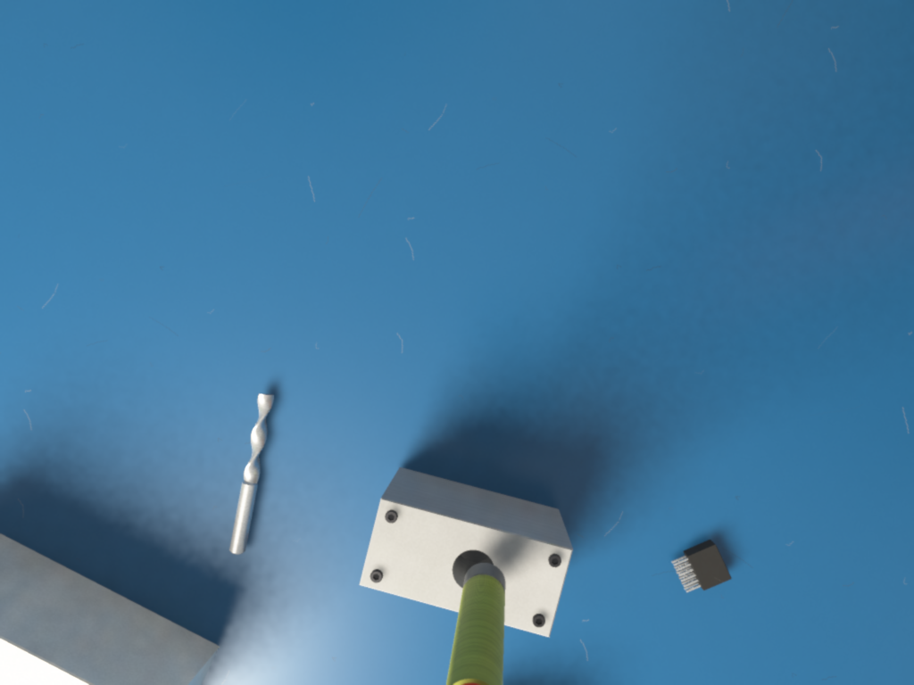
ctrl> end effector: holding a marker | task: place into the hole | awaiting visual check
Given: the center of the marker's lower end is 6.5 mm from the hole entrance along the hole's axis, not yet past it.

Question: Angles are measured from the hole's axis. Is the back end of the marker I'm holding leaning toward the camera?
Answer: No.
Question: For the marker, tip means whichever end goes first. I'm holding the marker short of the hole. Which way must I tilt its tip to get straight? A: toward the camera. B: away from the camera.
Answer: B
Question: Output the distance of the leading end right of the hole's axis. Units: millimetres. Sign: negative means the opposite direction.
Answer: 4.3
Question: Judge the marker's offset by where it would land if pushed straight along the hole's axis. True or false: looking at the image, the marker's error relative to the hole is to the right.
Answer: True
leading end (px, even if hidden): (484, 581)
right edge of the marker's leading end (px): (502, 582)
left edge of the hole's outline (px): (452, 569)
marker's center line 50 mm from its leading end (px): (475, 671)
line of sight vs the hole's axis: 23.6 deg
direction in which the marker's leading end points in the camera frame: [0.10, -0.08, 0.99]
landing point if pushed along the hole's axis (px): (485, 573)
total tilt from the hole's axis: 3.3 deg
